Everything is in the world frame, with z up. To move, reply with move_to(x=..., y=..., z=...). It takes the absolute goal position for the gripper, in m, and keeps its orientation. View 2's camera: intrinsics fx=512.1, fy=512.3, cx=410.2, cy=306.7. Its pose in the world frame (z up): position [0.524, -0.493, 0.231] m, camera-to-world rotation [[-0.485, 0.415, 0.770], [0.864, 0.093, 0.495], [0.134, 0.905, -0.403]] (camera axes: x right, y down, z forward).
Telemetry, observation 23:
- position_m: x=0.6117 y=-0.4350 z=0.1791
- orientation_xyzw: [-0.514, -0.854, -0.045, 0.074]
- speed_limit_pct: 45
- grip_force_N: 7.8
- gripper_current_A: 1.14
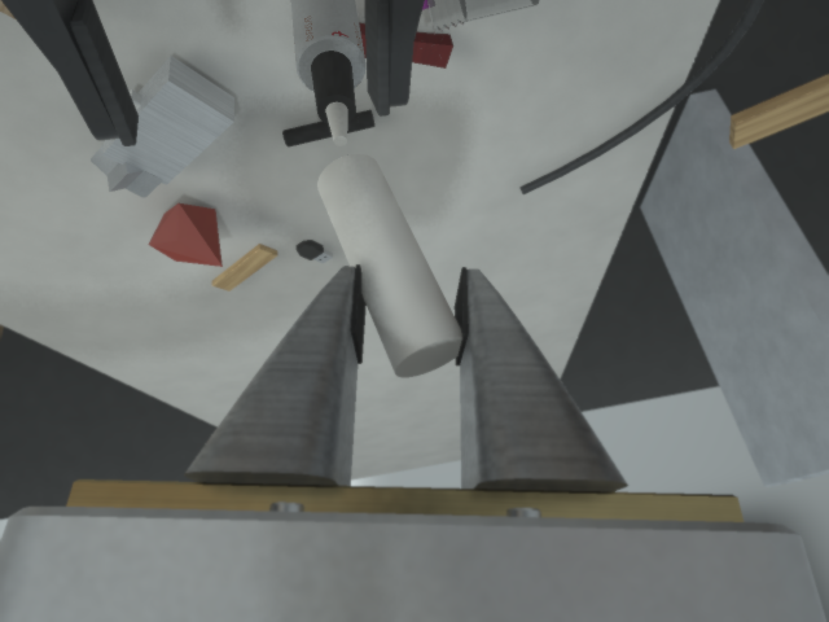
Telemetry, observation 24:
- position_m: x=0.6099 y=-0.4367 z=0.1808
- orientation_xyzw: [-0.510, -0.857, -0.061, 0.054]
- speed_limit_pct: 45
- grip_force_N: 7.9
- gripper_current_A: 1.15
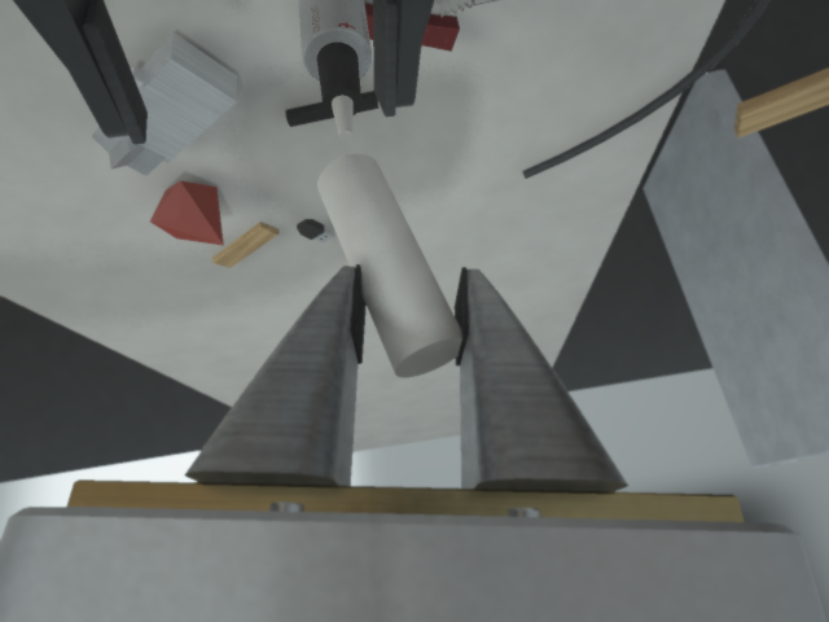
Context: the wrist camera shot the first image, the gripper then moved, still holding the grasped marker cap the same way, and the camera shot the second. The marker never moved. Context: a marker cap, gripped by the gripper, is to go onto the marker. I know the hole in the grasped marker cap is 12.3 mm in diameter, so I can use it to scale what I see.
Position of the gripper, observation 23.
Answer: x=0.6117 y=-0.4350 z=0.1791
